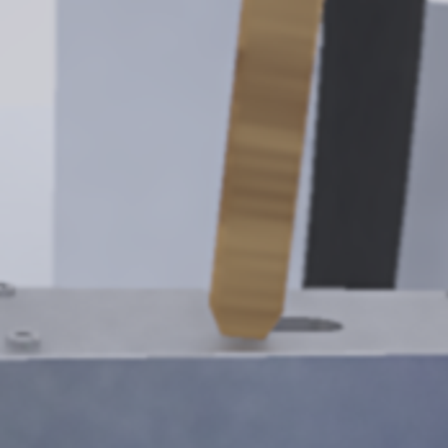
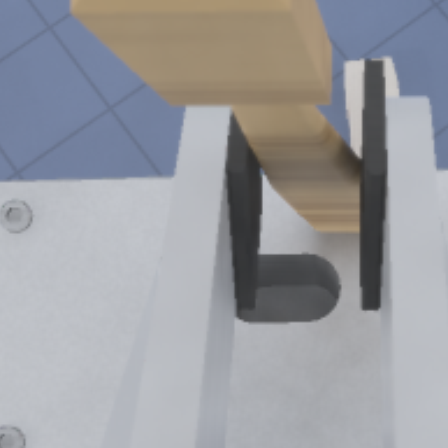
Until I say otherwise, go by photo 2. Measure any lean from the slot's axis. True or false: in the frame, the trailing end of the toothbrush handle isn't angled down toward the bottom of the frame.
False
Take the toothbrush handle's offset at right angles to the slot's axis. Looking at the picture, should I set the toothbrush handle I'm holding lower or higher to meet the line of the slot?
lower
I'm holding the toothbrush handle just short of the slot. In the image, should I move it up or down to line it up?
down
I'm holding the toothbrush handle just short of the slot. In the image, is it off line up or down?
up
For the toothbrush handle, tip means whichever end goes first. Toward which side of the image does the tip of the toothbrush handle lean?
Right
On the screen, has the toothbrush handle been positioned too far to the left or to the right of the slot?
It has been positioned too far to the right.
